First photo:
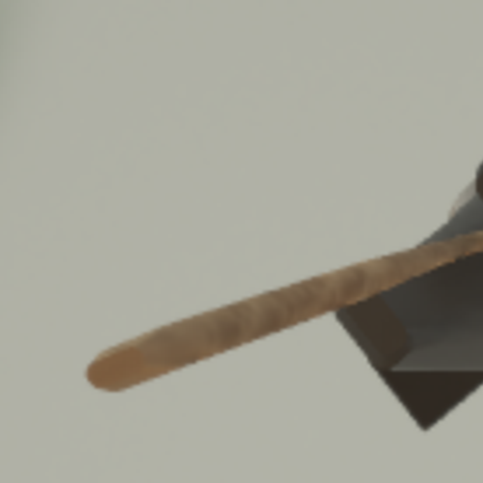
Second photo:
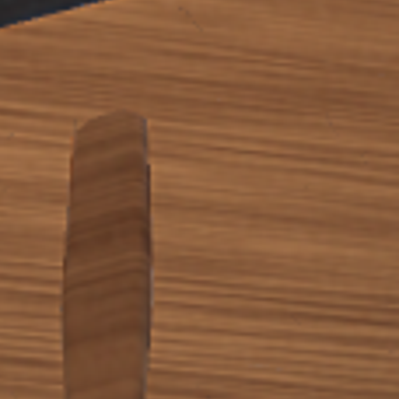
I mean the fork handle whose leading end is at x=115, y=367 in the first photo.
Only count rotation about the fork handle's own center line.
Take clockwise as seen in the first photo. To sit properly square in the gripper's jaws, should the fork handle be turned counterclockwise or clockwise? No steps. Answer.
counterclockwise
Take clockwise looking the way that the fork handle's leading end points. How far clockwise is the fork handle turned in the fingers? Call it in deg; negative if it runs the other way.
-18
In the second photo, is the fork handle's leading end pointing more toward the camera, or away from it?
away
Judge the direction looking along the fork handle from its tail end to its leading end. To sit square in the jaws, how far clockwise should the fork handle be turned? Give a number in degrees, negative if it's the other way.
18
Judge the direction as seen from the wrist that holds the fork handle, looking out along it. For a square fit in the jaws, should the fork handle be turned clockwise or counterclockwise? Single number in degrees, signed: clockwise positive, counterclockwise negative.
18
